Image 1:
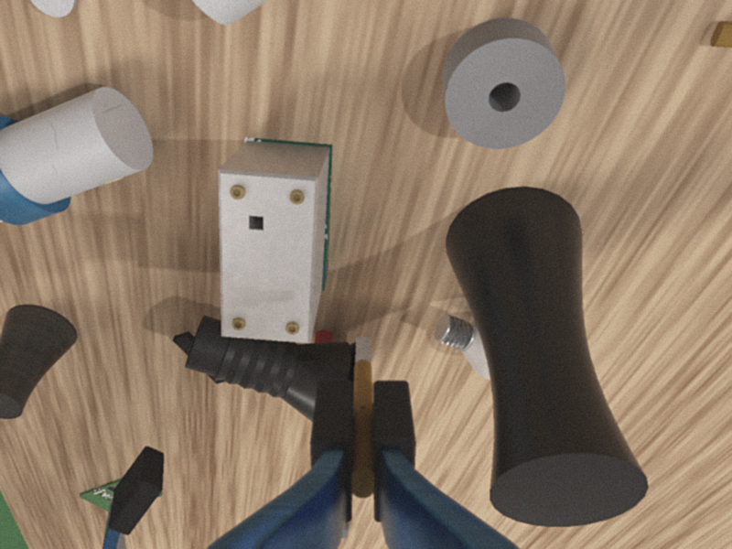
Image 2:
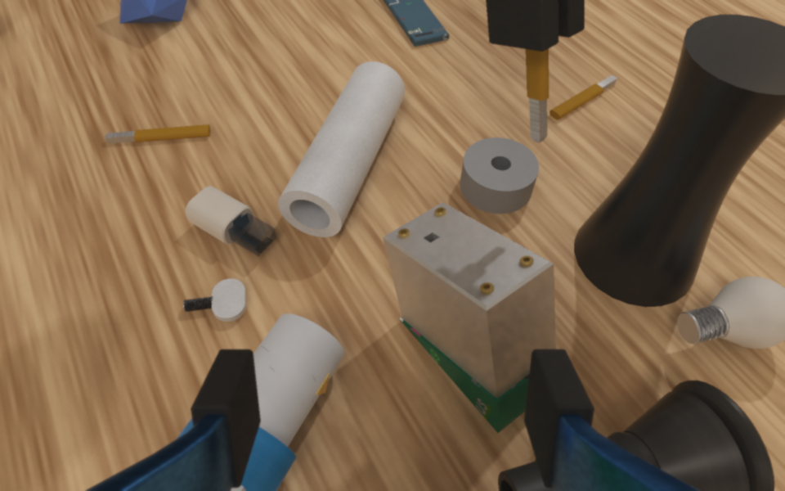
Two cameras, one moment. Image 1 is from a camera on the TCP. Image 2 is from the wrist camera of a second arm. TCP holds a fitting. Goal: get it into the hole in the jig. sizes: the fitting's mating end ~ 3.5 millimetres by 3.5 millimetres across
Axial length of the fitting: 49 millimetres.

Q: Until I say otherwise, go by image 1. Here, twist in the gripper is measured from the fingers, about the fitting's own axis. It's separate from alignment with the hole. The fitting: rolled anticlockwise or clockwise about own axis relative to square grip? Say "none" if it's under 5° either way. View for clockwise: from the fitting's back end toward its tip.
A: none
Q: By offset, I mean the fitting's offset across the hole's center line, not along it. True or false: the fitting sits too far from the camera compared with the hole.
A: True
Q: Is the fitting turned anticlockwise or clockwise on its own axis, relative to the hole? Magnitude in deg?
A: 3.9° anticlockwise
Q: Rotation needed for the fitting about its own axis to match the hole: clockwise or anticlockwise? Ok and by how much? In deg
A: 3.9° clockwise
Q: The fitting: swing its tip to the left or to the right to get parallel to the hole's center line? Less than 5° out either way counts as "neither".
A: neither
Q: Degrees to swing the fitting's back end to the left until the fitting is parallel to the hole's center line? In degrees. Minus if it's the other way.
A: +1.1
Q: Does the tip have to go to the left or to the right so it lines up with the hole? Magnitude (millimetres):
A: 34.7 mm left
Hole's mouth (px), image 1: (256, 223)
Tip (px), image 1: (363, 340)
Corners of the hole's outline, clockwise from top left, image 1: (249, 215), (263, 216), (263, 230), (249, 229)
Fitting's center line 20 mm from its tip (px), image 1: (363, 387)
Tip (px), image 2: (539, 140)
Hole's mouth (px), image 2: (431, 237)
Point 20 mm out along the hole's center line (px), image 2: (422, 186)
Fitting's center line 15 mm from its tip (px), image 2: (537, 93)
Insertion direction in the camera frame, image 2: [0.18, 0.78, 0.59]
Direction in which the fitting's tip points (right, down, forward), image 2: [0.17, 0.79, 0.59]
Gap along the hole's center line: 27.2 mm
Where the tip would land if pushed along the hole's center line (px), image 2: (541, 214)
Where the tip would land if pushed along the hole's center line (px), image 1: (365, 293)
